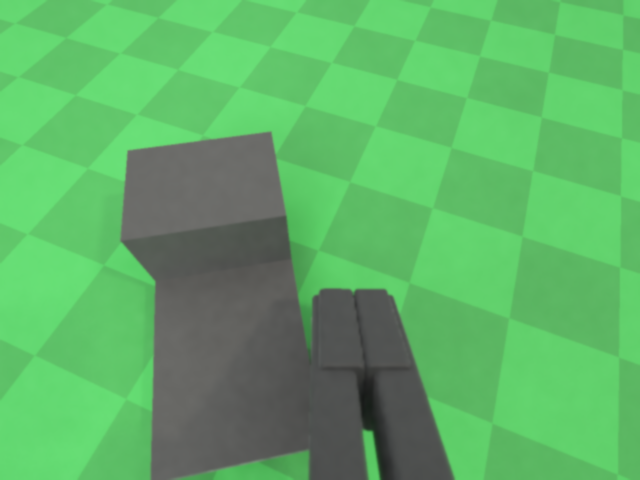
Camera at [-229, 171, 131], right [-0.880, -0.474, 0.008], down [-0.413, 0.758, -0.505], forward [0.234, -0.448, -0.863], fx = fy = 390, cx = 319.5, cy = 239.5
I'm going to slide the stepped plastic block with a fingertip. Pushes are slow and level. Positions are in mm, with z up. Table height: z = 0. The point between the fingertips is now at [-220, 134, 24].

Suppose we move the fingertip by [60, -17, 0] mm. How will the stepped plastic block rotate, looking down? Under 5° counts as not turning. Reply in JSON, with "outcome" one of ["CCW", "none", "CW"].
{"outcome": "CCW"}
